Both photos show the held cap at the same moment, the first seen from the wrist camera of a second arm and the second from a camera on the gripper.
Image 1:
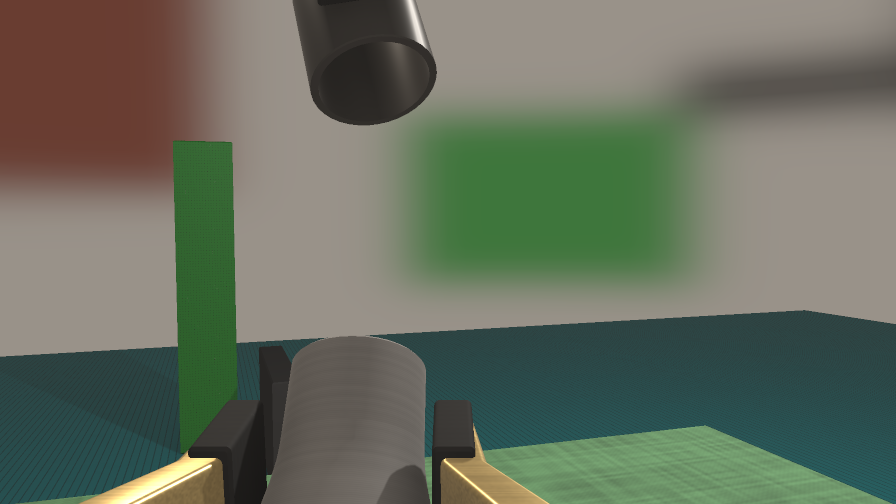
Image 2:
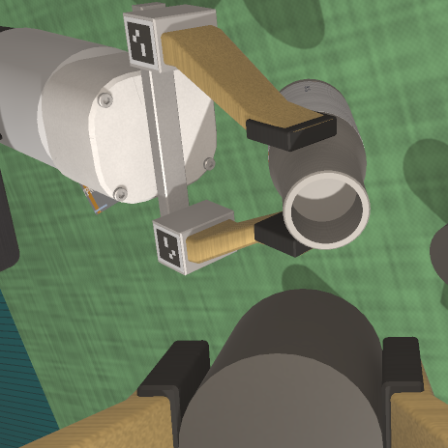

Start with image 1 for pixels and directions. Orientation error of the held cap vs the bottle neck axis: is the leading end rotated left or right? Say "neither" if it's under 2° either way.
right

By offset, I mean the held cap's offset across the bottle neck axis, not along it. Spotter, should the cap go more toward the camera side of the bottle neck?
No

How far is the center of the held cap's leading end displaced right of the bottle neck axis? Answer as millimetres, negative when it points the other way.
-2.0

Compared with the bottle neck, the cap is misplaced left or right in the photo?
Left

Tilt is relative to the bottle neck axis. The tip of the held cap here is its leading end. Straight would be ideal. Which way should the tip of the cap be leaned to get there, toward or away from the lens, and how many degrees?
Toward the lens, 7°
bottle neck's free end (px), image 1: (359, 368)
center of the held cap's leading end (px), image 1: (374, 84)
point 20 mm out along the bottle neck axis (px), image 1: (367, 279)
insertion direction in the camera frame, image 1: [0.00, 0.79, -0.61]
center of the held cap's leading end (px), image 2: (305, 363)
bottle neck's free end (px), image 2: (327, 211)
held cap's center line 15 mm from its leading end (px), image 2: (294, 400)
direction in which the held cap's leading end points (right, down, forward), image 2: [0.00, -0.18, 0.98]
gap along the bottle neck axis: 68.1 mm
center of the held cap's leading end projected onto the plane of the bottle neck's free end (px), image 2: (292, 211)
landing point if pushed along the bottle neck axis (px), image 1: (350, 341)
